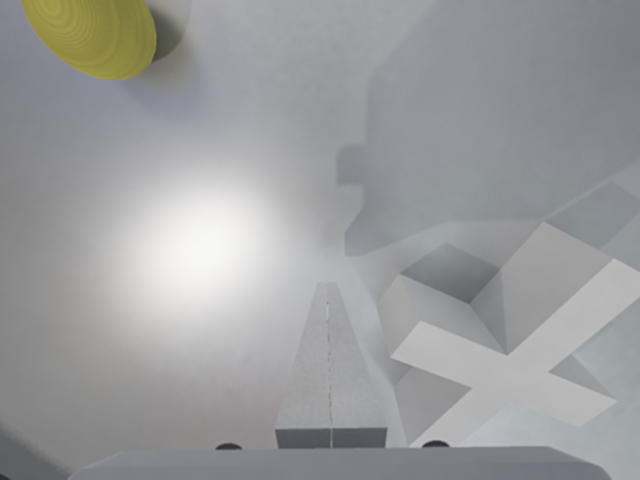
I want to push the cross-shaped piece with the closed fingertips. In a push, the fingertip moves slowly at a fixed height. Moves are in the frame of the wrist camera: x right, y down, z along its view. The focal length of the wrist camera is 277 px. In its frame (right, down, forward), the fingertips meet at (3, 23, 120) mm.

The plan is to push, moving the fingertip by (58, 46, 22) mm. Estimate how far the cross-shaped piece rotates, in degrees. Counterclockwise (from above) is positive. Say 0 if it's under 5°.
25

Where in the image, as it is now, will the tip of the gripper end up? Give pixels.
(438, 375)

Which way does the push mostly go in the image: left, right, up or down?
right

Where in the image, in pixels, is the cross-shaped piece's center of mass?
(488, 350)

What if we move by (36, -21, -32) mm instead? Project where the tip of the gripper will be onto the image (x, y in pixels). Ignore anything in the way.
(444, 247)

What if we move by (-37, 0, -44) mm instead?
(195, 324)

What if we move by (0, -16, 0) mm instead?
(327, 256)

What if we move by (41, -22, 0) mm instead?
(421, 241)

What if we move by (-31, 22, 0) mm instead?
(254, 343)
